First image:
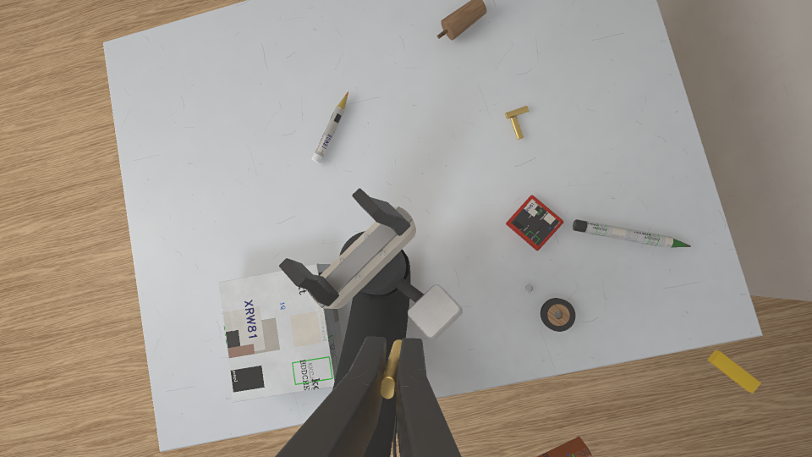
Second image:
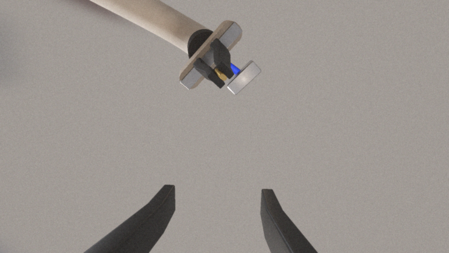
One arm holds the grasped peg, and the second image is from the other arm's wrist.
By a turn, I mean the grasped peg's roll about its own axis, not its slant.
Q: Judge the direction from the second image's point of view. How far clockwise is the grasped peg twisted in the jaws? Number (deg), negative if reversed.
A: -5
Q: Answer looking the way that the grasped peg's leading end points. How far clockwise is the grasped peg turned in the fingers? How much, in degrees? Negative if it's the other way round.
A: 5
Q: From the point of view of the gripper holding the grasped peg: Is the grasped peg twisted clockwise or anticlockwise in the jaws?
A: clockwise
